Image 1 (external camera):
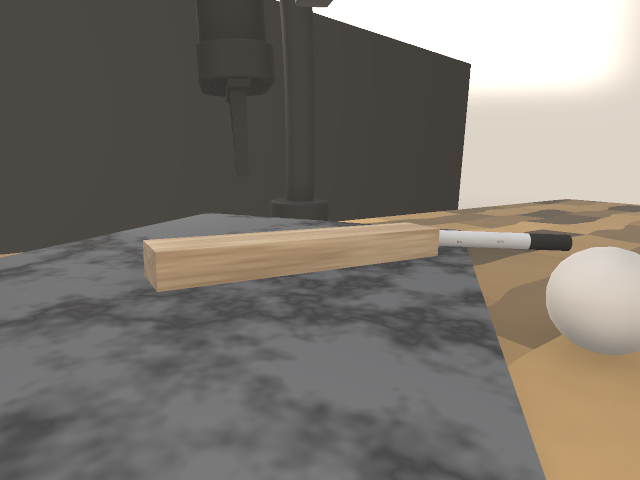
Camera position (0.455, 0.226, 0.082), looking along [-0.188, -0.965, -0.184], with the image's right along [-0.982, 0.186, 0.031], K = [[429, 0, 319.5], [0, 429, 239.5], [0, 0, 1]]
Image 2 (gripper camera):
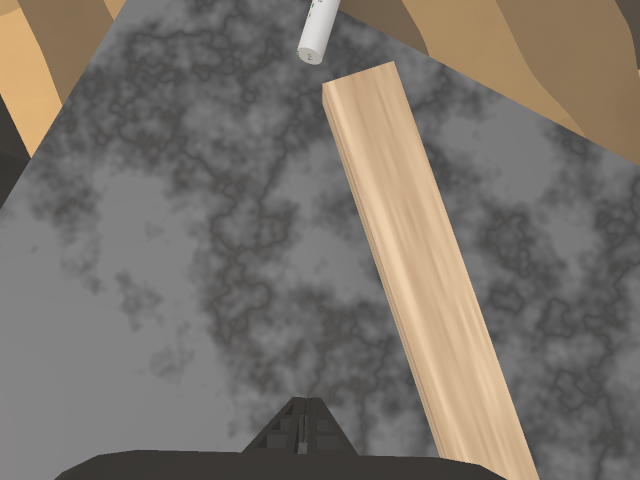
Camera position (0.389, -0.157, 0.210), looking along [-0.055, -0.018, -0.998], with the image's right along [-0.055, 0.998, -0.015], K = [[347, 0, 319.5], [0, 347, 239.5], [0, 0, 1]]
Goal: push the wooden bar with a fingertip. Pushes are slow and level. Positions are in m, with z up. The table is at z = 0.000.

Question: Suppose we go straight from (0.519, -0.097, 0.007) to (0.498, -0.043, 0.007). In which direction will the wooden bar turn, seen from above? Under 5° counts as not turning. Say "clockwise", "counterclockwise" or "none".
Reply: counterclockwise
